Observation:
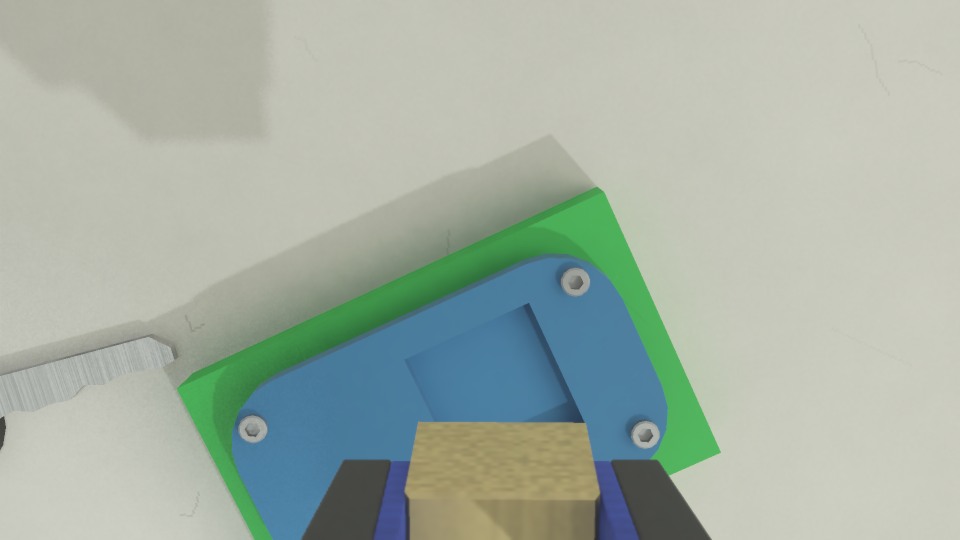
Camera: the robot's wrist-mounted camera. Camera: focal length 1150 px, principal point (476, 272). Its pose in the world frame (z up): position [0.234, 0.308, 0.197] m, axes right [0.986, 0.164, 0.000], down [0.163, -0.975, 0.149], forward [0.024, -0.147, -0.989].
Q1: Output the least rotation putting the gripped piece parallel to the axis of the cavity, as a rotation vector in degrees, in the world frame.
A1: [-5, 0, 0]

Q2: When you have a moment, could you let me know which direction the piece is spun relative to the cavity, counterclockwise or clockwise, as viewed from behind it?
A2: Clockwise

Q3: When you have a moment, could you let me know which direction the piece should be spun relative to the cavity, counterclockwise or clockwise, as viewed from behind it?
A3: Counterclockwise

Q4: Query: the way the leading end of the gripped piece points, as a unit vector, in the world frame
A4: [0.01, 0.09, -1.00]

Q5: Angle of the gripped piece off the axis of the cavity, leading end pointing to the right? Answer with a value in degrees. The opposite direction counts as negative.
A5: 1

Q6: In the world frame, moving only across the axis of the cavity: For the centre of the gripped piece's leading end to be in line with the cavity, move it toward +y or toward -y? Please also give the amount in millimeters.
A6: +y, 1 mm

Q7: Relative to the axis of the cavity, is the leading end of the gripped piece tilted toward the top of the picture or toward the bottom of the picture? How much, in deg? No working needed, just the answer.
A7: Up, 5°

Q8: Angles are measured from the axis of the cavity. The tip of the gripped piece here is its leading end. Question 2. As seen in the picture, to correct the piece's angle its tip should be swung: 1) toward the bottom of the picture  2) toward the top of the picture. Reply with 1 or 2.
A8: 1

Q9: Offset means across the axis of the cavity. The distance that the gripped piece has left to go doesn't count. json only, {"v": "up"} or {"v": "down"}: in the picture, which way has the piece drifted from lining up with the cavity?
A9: {"v": "down"}

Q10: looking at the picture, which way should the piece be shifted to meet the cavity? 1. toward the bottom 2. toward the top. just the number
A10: 2

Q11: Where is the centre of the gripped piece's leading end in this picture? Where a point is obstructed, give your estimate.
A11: (501, 498)

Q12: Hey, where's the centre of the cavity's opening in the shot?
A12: (495, 392)

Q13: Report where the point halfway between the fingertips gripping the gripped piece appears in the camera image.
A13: (500, 531)

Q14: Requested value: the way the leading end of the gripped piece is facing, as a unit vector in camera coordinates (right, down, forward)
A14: [0.02, -0.23, 0.97]

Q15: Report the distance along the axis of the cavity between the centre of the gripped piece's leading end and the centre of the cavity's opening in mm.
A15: Can't tell exactly from nearly end-on: probably 30 to 49 mm. A side view would settle it.

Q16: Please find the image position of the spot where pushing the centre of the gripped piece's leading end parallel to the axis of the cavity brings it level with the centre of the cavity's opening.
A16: (495, 398)
